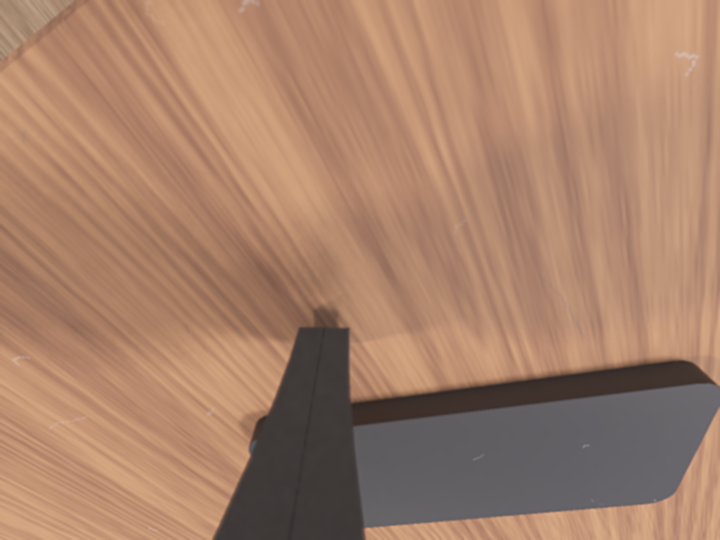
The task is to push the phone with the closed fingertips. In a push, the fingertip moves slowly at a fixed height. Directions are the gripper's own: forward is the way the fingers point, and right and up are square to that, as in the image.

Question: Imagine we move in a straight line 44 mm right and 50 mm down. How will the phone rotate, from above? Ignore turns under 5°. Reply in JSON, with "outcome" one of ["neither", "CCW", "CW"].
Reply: {"outcome": "neither"}

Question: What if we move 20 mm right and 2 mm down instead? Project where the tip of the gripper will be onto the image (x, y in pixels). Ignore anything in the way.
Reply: (396, 345)

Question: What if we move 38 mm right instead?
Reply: (458, 342)

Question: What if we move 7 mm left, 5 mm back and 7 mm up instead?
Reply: (295, 331)
